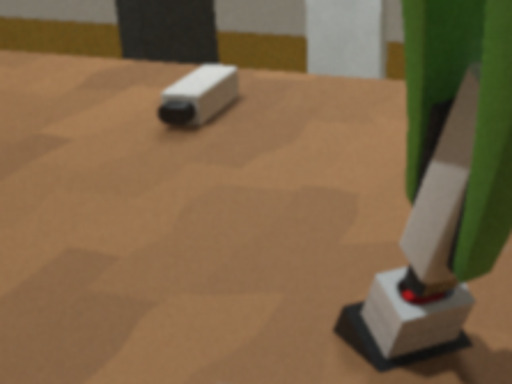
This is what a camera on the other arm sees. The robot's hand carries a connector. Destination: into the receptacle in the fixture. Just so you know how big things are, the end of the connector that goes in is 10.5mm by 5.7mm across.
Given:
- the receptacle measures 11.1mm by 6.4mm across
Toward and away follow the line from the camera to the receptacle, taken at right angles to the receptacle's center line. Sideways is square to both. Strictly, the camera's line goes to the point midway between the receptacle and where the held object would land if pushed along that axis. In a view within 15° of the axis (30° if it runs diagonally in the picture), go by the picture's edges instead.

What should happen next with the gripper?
It's lined up and straight, so slide it straight in.
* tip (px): (431, 280)
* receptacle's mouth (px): (426, 288)
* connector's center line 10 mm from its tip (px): (448, 243)
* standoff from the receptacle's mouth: 1.9 mm
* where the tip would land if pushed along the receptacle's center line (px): (427, 287)
